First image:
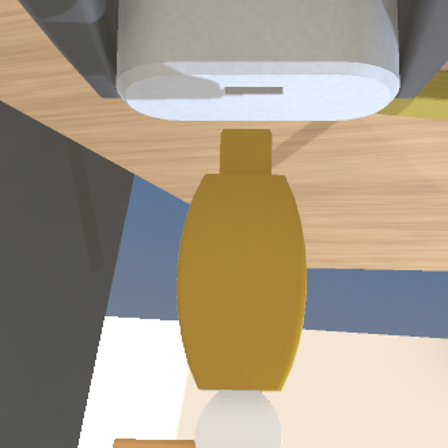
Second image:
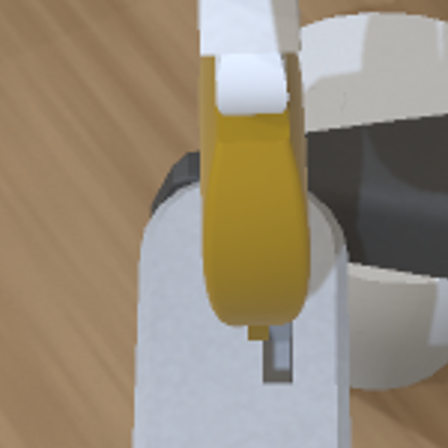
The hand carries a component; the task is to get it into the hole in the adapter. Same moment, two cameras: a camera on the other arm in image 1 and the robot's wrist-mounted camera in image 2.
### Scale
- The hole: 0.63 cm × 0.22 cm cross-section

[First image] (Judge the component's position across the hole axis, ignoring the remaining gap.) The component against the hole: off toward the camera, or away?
away

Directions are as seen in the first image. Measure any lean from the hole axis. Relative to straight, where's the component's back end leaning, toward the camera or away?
It's leaning away from the camera.

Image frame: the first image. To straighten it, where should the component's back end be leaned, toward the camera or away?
It should be leaned toward the camera.

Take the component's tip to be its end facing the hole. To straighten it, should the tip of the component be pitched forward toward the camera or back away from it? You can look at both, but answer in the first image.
The tip should be pitched back away from the camera.

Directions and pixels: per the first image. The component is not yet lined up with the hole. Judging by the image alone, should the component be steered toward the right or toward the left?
Toward the right

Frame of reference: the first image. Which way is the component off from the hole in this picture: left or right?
left

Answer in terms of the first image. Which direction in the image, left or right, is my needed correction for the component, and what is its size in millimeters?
Right, 0.8 mm
